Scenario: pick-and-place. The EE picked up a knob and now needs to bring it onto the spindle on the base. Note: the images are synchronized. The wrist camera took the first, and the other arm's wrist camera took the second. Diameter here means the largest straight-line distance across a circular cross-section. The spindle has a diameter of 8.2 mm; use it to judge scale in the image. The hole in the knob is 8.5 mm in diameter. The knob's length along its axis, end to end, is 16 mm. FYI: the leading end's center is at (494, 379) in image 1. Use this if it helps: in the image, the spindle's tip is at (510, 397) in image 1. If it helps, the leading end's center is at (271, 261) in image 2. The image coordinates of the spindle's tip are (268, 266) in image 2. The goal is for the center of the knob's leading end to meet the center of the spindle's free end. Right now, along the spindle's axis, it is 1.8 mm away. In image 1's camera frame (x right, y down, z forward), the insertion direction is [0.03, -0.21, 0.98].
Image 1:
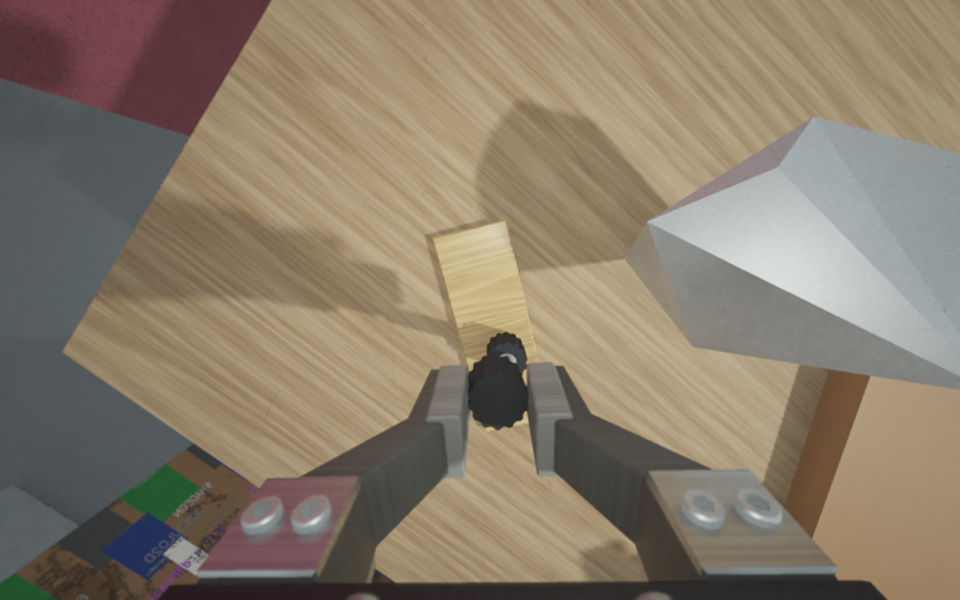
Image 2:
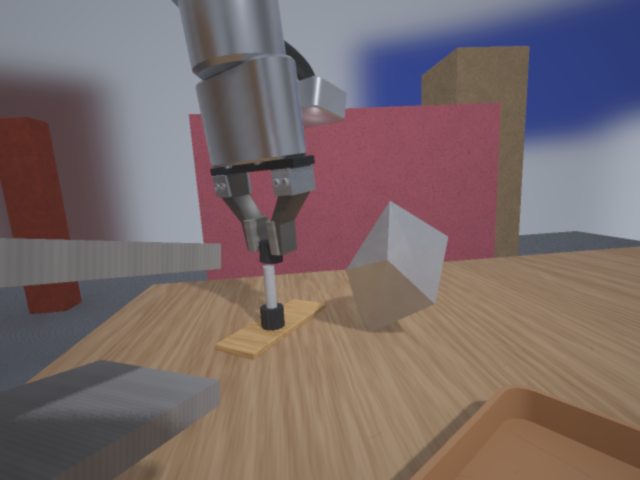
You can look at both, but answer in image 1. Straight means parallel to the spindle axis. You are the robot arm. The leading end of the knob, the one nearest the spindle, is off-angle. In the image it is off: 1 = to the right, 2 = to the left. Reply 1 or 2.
2

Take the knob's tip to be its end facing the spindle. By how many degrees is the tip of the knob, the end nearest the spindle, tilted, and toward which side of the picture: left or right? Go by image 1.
4° to the left

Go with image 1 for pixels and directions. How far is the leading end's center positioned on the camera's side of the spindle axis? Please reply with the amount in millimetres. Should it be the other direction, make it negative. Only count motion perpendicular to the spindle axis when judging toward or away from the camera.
8

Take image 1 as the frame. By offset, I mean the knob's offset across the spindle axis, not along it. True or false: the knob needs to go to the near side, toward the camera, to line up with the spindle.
False
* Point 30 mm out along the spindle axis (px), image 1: (517, 453)
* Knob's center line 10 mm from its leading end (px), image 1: (497, 392)
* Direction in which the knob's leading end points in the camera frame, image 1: [-0.04, -0.18, 0.98]
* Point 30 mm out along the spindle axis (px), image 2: (265, 226)
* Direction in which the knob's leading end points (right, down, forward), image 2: [-0.01, 0.98, 0.21]
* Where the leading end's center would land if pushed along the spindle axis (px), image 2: (271, 263)
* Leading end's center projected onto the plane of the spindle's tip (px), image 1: (494, 377)
